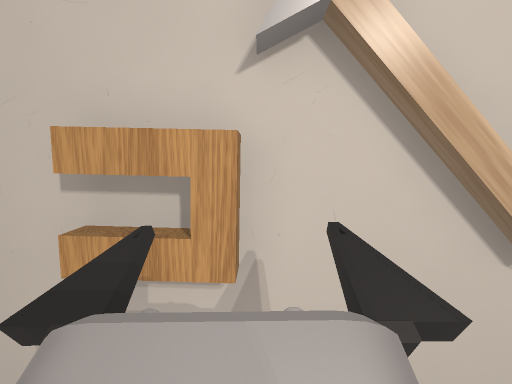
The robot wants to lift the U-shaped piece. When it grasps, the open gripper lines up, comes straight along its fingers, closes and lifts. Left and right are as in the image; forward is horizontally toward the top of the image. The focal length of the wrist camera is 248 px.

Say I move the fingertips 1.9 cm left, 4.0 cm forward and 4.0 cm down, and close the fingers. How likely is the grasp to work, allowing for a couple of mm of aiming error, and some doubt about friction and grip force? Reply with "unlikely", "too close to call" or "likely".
unlikely

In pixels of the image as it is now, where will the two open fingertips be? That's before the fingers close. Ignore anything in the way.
(147, 147) and (278, 144)

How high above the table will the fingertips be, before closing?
2.6 cm

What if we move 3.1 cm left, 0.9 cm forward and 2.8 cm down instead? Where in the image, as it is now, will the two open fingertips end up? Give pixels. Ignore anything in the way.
(119, 201) and (258, 198)

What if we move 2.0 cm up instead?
(131, 244) and (341, 240)
